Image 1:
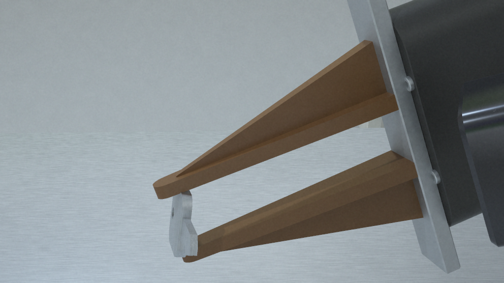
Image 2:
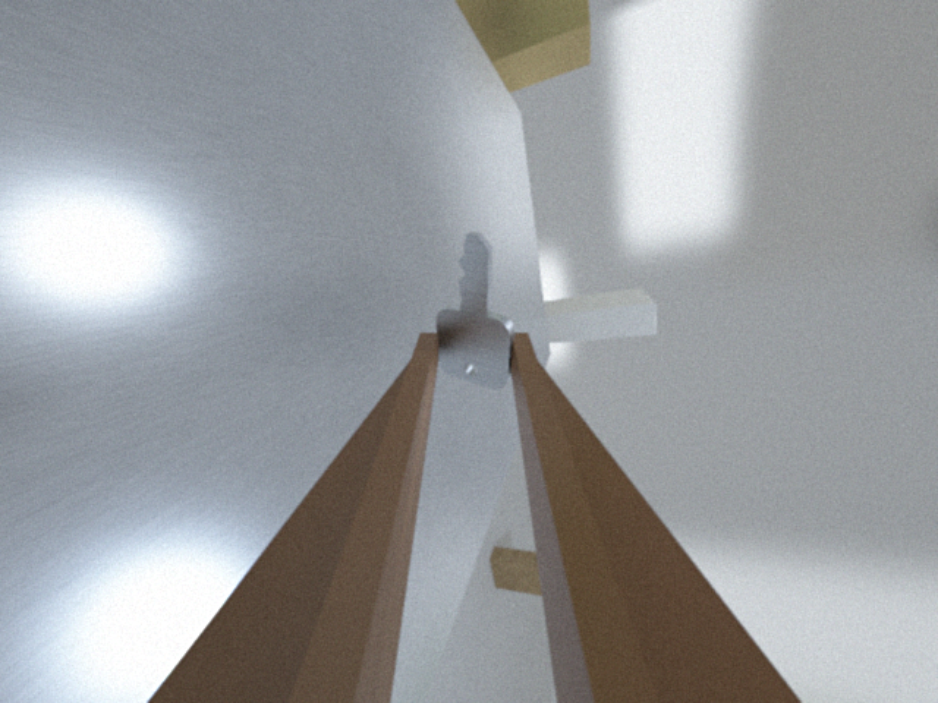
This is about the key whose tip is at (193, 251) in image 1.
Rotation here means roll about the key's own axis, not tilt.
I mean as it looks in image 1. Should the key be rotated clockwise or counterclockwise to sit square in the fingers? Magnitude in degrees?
27° counterclockwise
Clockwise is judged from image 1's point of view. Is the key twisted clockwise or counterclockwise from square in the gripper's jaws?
Clockwise
